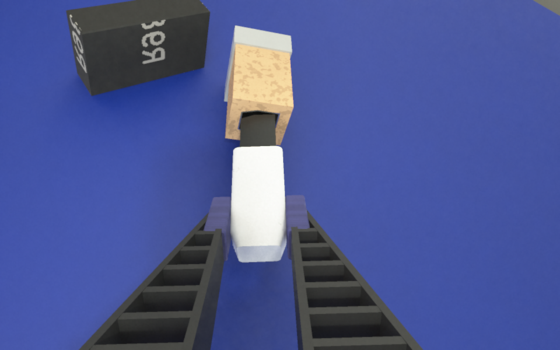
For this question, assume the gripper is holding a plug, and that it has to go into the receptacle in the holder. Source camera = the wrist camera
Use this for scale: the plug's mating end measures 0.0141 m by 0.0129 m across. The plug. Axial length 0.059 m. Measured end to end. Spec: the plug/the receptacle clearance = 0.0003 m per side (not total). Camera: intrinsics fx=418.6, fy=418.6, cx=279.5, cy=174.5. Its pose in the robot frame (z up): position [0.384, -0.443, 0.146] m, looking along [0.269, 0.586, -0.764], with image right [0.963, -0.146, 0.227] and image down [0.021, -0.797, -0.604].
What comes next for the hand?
Roll the plug 13° clockwise, as seen from its rear end. Then guide it straight in.
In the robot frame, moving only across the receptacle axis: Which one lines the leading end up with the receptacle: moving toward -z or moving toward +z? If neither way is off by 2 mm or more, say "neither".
neither
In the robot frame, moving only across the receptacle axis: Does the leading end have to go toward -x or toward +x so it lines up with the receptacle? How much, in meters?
0.0001 m -x
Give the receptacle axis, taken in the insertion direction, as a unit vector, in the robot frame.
[0.12, 0.99, 0.00]
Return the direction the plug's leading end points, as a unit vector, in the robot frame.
[0.11, 0.99, 0.02]
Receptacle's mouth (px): [258, 123]
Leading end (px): [258, 125]
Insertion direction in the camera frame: [-0.03, -0.79, 0.61]
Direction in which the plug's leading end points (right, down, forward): [-0.04, -0.80, 0.59]
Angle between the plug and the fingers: 31°
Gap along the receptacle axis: 0.0012 m
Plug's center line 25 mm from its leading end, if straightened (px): [258, 172]
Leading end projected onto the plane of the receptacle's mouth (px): [258, 123]
